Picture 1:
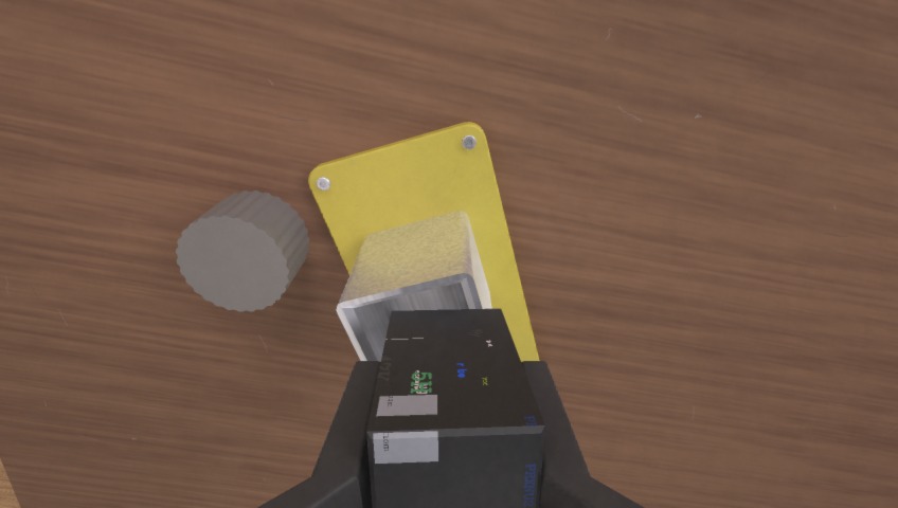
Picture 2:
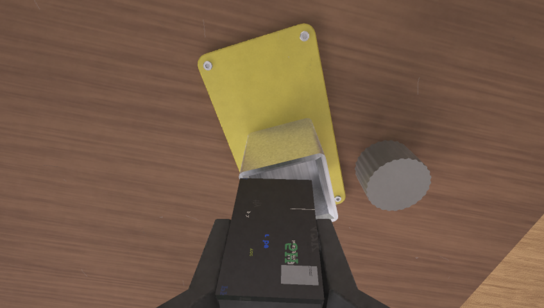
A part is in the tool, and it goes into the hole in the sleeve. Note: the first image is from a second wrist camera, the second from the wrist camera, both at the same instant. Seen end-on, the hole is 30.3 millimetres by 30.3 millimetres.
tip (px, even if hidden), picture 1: (446, 356)
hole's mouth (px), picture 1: (422, 343)
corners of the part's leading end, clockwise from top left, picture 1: (394, 312), (497, 310), (494, 397), (399, 400)
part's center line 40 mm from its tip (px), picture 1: (454, 470)
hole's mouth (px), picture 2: (290, 198)
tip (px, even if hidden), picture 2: (275, 201)
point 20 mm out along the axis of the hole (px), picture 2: (293, 230)
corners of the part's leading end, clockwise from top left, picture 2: (242, 178), (309, 179), (304, 222), (246, 220)
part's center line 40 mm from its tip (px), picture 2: (270, 297)
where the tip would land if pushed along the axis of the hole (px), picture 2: (275, 196)
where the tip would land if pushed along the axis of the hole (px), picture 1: (446, 346)
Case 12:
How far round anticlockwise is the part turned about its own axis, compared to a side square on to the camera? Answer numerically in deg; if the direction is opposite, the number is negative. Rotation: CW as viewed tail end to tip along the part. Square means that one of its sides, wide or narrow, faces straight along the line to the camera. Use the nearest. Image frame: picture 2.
2
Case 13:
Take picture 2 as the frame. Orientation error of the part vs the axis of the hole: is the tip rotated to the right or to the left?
right
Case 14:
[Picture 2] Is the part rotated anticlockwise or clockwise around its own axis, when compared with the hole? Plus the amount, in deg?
clockwise, 16°
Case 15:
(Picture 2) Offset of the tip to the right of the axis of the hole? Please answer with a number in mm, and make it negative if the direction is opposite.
-7
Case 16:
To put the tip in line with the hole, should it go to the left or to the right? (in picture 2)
right
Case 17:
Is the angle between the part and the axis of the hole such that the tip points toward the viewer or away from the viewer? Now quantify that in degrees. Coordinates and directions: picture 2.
toward, 10°
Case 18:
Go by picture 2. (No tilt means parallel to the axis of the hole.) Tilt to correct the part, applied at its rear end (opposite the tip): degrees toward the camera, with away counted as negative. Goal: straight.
10°
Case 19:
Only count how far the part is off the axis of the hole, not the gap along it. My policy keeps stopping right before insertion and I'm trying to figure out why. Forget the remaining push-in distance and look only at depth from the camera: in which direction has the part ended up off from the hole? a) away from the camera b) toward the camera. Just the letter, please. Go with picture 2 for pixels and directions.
b
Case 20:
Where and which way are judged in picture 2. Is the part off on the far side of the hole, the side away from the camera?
No
